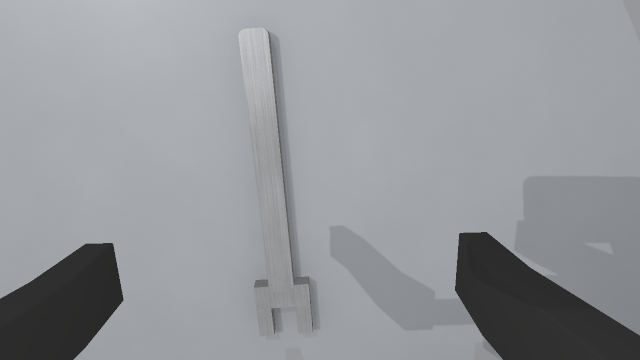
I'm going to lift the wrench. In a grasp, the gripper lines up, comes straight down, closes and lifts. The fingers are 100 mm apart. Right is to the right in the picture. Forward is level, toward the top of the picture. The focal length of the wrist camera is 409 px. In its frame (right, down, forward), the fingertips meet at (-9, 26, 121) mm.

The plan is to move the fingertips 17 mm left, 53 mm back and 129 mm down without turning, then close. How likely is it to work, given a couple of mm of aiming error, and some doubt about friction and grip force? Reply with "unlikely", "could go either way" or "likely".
could go either way

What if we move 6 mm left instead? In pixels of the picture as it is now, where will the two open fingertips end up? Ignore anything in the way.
(98, 272) and (437, 262)

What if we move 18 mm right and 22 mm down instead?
(199, 240) and (486, 231)

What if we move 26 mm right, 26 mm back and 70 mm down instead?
(247, 247) and (457, 241)

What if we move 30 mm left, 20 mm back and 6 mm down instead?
(41, 319) and (351, 310)

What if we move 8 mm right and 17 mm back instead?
(152, 322) and (477, 312)

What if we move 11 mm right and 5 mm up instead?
(150, 281) and (502, 271)

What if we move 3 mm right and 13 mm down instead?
(147, 252) and (453, 243)
